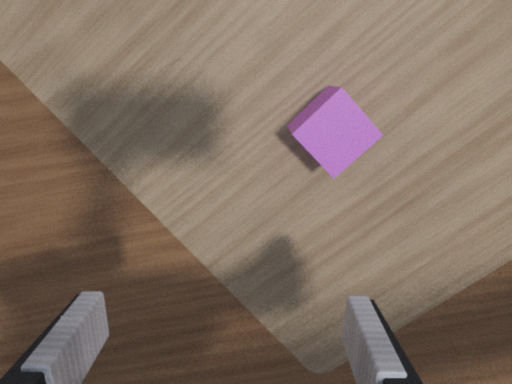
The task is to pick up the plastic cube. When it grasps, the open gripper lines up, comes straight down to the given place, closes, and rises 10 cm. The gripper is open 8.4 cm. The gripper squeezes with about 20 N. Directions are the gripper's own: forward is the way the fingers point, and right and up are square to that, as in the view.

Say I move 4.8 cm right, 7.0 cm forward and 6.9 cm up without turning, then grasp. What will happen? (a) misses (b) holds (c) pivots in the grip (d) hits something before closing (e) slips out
e
